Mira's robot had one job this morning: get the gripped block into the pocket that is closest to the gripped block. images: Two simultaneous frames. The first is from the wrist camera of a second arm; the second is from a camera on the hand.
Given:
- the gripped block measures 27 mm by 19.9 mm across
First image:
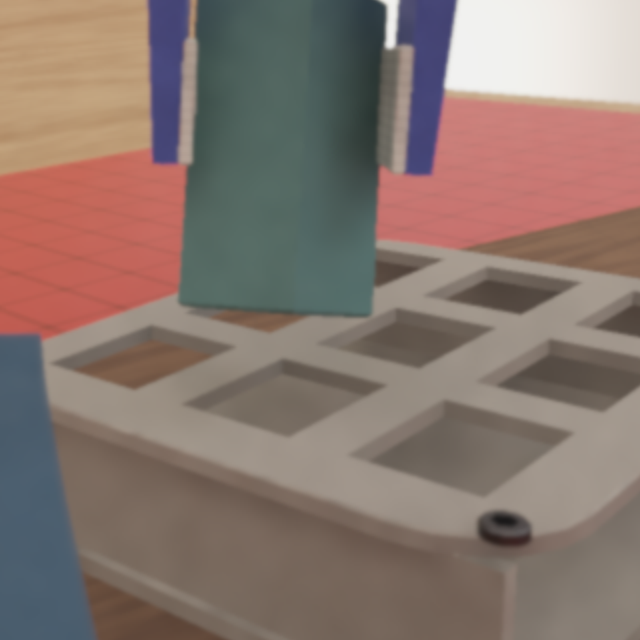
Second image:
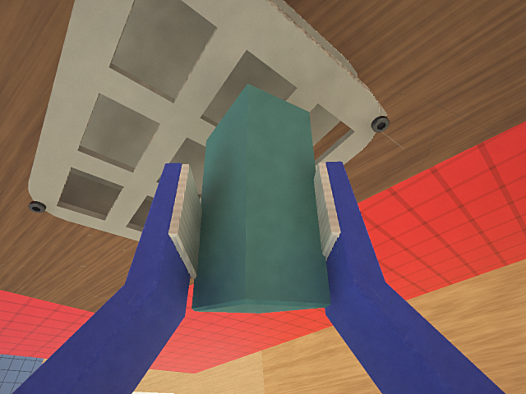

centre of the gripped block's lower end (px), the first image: (276, 312)
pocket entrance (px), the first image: (285, 394)
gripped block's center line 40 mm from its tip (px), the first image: (291, 61)
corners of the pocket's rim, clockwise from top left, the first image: (180, 404), (282, 358), (388, 385), (288, 437)
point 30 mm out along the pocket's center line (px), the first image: (285, 212)
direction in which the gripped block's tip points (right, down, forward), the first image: [-0.07, 1.00, -0.04]
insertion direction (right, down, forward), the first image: [0.05, 0.97, 0.24]
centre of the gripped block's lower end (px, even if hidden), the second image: (254, 125)
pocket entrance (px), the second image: (247, 103)
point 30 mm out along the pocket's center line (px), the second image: (253, 161)
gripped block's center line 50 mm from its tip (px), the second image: (254, 301)
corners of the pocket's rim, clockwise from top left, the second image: (246, 49), (297, 87), (247, 144), (199, 118)
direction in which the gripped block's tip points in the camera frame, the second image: [0.00, -0.90, 0.44]
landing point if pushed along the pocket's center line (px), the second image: (251, 101)
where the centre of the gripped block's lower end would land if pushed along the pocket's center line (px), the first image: (276, 395)
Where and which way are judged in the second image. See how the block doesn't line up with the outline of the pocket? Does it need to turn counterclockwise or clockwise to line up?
clockwise
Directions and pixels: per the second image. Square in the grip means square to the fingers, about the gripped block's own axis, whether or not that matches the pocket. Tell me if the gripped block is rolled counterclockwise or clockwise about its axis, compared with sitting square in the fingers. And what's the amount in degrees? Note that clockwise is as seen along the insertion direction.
clockwise, 31 degrees
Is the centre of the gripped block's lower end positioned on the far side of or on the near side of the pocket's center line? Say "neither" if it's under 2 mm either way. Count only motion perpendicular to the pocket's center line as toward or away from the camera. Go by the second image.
neither
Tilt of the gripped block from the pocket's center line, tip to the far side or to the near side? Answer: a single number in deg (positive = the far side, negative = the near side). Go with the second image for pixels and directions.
-16
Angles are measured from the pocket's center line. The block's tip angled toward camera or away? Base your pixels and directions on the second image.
toward
